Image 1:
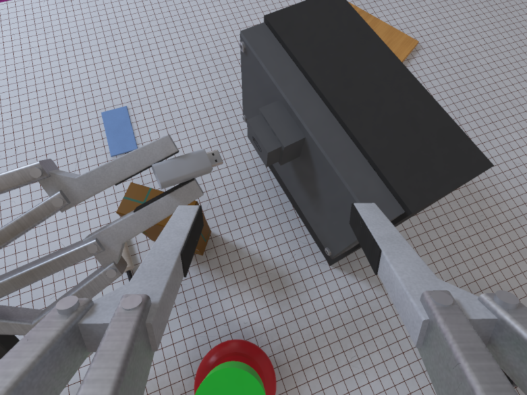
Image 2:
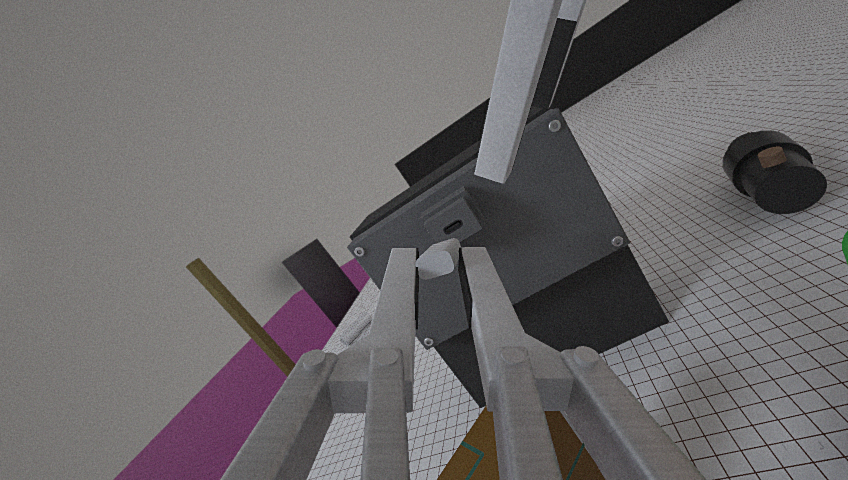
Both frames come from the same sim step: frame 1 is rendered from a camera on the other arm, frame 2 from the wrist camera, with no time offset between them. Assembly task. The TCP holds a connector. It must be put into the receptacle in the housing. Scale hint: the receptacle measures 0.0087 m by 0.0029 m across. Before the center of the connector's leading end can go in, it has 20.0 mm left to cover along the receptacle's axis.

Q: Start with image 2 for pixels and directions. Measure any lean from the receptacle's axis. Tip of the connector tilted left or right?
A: Right
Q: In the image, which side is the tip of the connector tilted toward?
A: Right
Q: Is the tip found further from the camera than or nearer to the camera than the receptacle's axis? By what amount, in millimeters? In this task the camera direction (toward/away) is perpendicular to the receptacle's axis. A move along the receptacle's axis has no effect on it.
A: further, 2.5 mm
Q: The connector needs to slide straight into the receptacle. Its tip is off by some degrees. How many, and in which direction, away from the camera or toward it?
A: 10 degrees, away from the camera.
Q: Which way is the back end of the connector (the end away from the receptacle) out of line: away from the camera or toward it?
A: Toward it
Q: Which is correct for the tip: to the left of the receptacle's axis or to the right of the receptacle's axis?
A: left
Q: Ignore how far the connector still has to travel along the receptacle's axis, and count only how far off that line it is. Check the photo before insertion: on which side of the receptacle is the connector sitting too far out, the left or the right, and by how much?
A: The left, 1.9 mm
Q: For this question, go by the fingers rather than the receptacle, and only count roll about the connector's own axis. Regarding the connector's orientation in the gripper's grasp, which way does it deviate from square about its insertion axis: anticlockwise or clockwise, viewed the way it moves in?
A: Anticlockwise
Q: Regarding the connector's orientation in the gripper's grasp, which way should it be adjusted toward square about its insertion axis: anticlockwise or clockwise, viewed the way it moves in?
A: Clockwise
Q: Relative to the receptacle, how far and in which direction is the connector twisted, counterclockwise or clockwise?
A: It's twisted 13° clockwise.
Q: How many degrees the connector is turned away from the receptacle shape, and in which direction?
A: 13° clockwise
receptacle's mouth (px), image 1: [256, 144]
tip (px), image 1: [220, 156]
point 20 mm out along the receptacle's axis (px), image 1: [222, 160]
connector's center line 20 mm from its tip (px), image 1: [183, 168]
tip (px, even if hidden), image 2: [448, 247]
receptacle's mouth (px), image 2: [453, 226]
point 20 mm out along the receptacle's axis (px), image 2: [453, 241]
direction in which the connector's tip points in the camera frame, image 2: [0.20, -0.15, 0.97]
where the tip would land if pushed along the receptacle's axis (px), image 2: [448, 232]
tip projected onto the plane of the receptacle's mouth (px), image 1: [254, 141]
